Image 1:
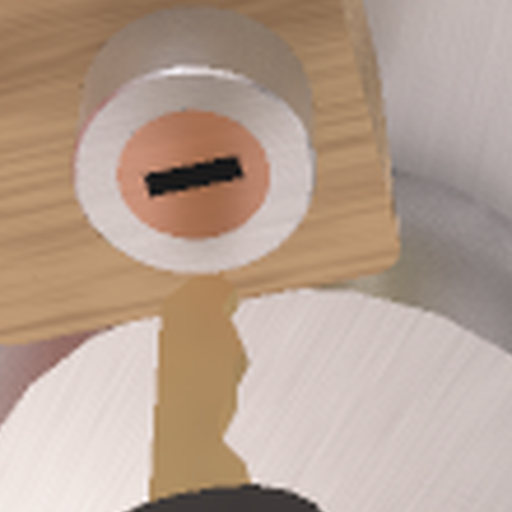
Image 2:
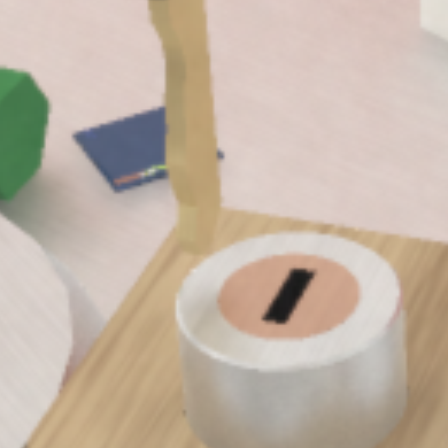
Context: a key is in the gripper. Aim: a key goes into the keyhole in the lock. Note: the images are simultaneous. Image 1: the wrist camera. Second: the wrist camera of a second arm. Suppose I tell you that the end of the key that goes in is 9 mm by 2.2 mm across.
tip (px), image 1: (208, 282)
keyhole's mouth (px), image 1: (193, 175)
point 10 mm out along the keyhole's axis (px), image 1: (191, 232)
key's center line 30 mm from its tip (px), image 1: (202, 482)
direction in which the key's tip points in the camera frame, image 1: [0.05, -0.71, 0.70]
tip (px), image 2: (198, 247)
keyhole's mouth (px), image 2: (289, 295)
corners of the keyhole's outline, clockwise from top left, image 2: (292, 267), (316, 271), (285, 325), (260, 320)
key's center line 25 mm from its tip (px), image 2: (180, 43)
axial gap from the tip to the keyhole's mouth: 0.35 cm
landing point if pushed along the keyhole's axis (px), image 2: (201, 274)
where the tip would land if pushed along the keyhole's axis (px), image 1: (209, 262)

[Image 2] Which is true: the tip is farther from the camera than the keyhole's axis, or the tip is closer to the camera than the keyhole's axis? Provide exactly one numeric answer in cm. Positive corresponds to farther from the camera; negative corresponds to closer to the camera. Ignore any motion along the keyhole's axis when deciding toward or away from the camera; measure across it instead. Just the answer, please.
0.52

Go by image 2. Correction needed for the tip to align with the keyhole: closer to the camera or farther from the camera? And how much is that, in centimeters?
closer, 0.52 cm

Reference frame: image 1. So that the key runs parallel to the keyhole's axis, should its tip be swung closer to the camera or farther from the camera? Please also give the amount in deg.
0.0°
